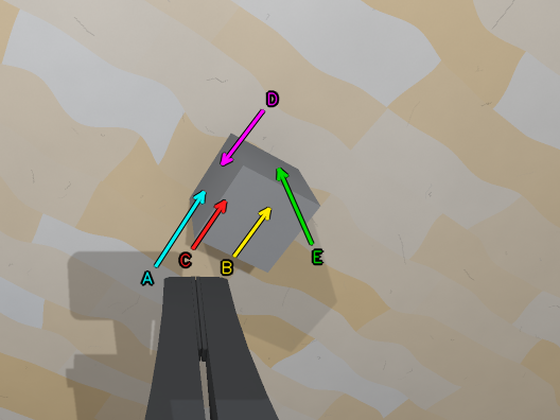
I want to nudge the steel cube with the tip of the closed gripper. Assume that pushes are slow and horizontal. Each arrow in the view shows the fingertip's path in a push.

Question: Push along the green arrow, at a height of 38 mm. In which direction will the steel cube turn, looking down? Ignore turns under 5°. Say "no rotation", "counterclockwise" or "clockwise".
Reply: counterclockwise
